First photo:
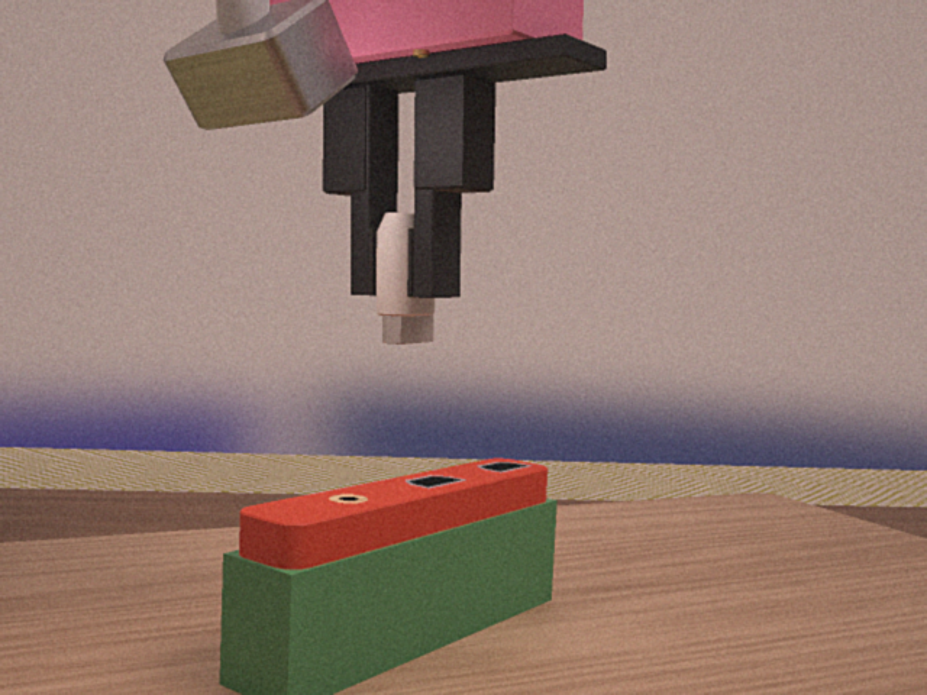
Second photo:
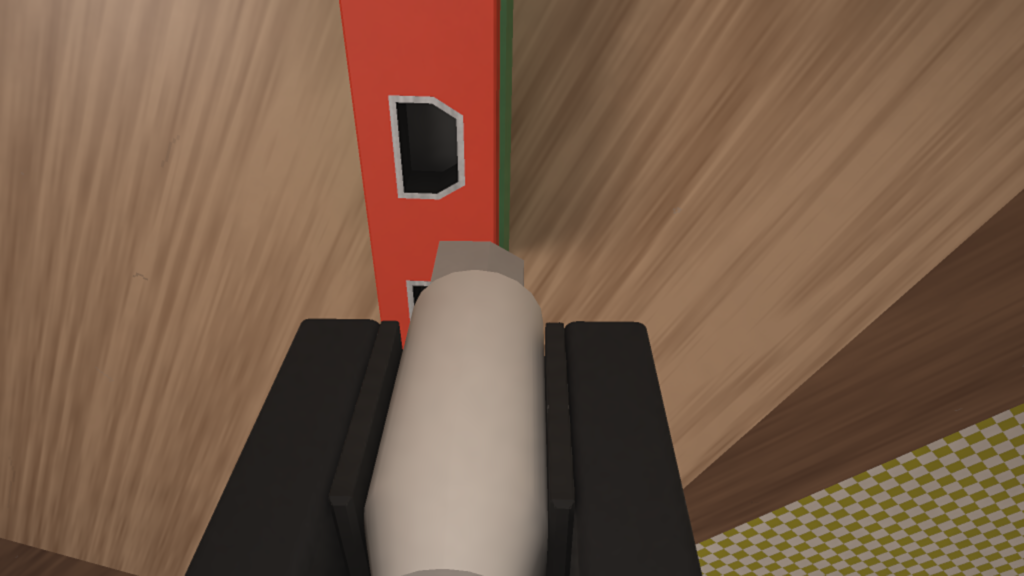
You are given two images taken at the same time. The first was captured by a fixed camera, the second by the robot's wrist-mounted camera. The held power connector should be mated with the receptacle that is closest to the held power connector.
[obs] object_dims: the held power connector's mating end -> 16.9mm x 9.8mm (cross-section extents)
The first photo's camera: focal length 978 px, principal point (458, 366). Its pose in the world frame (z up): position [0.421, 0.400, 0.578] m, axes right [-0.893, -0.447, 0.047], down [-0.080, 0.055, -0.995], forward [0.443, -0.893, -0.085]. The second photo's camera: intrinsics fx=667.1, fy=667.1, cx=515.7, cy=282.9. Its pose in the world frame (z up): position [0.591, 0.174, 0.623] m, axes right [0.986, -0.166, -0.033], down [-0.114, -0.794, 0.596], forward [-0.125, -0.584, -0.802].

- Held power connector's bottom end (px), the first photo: (405, 342)
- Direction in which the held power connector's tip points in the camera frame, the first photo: [-0.02, 0.99, 0.10]
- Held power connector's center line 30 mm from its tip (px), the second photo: (463, 503)

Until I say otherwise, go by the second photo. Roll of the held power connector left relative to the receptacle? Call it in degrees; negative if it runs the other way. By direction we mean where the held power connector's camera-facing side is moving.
1

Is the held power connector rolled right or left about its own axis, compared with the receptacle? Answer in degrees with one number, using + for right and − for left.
-1

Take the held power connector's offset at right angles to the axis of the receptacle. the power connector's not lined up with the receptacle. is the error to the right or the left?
to the right

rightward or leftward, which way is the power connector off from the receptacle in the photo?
rightward
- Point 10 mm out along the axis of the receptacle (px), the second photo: (420, 176)
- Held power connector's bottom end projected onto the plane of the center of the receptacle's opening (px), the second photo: (501, 146)
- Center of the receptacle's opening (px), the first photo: (433, 481)
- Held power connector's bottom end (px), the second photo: (484, 299)

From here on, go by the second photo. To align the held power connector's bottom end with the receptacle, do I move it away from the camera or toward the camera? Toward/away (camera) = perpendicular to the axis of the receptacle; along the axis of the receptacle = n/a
Away

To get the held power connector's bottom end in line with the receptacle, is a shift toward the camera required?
No

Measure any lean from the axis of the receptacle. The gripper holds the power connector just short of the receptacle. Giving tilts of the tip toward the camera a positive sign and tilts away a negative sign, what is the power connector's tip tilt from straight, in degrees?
-2°

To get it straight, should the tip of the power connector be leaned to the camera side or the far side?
Lean it 2° to the camera side.
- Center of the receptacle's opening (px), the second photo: (428, 150)
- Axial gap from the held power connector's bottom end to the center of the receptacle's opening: 43.6 mm

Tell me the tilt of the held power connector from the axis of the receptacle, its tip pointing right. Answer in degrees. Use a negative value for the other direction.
0
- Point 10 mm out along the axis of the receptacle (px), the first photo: (434, 450)
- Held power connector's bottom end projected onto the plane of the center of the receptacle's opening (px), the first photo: (399, 475)
